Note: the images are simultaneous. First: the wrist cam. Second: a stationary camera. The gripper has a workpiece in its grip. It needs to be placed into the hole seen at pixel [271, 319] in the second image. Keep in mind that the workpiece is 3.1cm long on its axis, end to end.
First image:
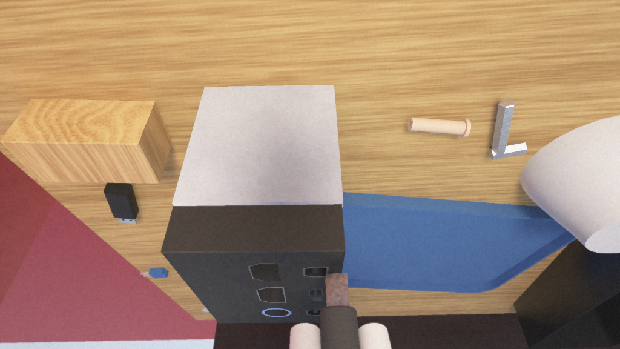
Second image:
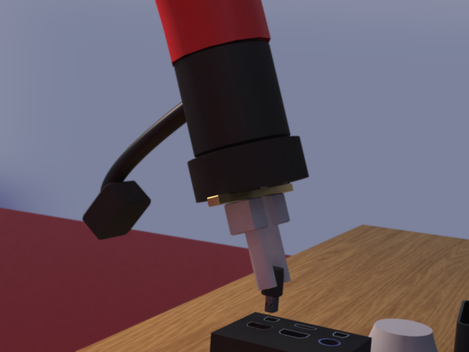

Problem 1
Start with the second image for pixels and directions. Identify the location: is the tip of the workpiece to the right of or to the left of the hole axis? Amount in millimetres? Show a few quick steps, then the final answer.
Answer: Leading end at (270, 311), hole at (271, 319)
Gap along the axis ≈ 3.5 mm
Pushed straight in, it lands at (270, 316)
Its miss has a component of 1.2 px to the left
Scale that way ≈ 1.44 px/mm
Offset = 1.2 / 1.44 = 0.8 mm
=> Left, 0.8 mm
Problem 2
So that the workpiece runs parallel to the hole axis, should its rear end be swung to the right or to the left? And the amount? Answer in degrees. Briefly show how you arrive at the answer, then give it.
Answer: Leading end at (270, 311)
30 mm back along its center line: (273, 269)
If it were straight, that would be at (273, 269)
The difference has a component of 0.0 px to the left
At about 1.44 px/mm, that's 0.0 / 1.44 = 0.0 mm
Its rear end leans asin(0.0 / 30) = 0° that way
=> 0 deg
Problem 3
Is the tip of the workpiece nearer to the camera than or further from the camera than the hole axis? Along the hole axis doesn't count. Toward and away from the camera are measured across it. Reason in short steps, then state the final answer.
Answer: The second image: leading end at (270, 311), hole at (271, 319)
The first image: leading end at (335, 276), hole at (315, 272)
Let g be the gap along the axis, d the offset away from the second image's camera, and s the offset to the right in the second image
s ≈ -0.8 mm
In the second image it looks 5.7 mm out along the axis: 0.96 g + 0.29 d = 5.7
In the first image it looks 7.0 mm across the axis (right is positive): 0.91 d + 0.41 s = 7.0
Solving: g = 3.5 mm, d = 8.1 mm
=> Further
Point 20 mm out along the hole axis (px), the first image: (316, 329)
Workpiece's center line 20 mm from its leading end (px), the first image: (339, 337)
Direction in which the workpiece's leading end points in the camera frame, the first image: [0.00, -0.79, 0.61]
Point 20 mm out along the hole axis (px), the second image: (273, 291)
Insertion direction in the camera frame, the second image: [-0.07, 0.99, 0.11]
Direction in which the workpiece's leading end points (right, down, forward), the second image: [-0.07, 0.99, 0.11]
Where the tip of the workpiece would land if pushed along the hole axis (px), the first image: (335, 267)
